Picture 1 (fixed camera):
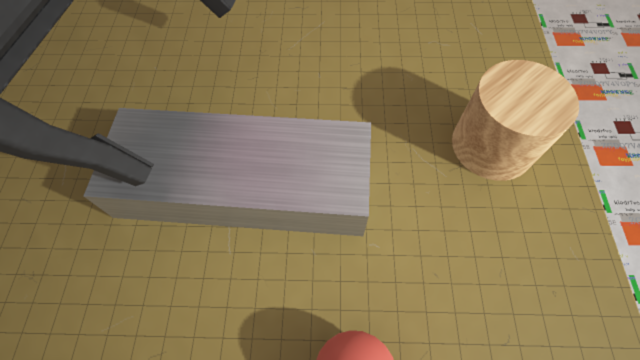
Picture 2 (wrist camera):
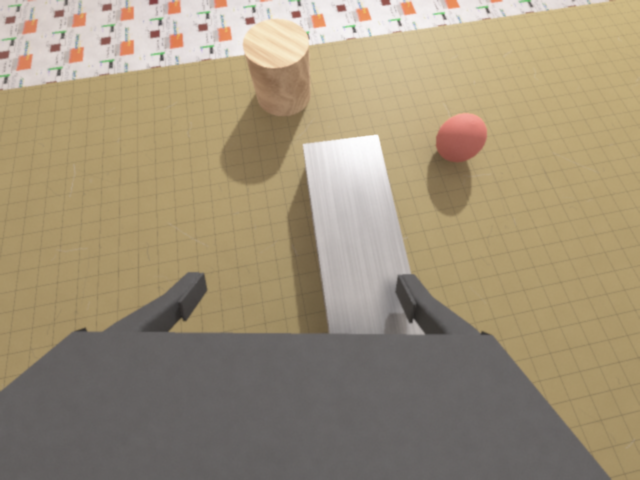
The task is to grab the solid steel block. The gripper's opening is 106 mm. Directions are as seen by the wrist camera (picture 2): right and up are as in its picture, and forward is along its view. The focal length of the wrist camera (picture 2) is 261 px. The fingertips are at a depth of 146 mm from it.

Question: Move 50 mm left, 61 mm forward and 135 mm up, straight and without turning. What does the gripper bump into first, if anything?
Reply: The solid steel block
